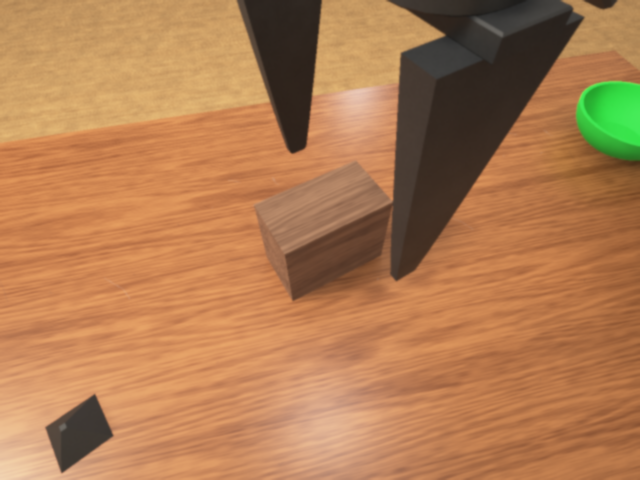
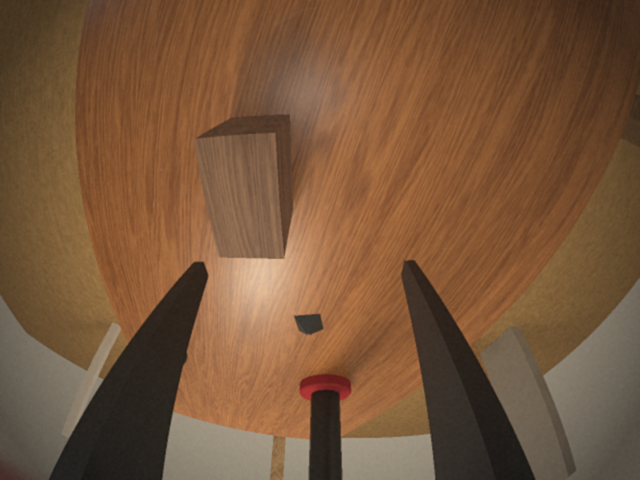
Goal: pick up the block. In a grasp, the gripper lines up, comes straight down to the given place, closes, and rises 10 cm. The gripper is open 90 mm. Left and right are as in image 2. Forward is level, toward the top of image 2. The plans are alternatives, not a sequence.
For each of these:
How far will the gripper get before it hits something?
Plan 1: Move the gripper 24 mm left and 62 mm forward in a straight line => All the way
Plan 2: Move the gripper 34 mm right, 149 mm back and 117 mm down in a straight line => About 179 mm
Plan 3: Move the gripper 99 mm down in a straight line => About 43 mm
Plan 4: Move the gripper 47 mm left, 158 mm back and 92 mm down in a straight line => All the way
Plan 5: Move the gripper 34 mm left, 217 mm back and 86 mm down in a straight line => All the way
